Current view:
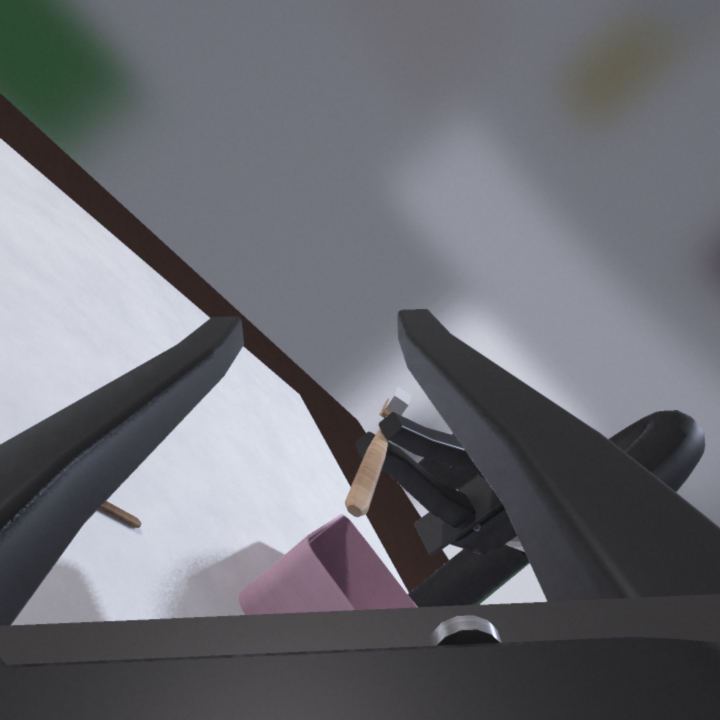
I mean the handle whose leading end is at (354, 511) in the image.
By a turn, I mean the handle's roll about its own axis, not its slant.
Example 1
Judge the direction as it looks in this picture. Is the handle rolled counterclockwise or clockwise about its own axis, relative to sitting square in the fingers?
Counterclockwise

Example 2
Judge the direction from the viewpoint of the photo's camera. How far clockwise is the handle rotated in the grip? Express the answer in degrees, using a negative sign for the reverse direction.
-15

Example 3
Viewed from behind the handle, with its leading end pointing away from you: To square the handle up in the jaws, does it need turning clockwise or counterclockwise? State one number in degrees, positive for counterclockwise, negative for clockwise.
15

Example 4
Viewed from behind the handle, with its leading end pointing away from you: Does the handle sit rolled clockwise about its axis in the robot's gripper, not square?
Yes

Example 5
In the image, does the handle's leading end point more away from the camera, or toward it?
Toward
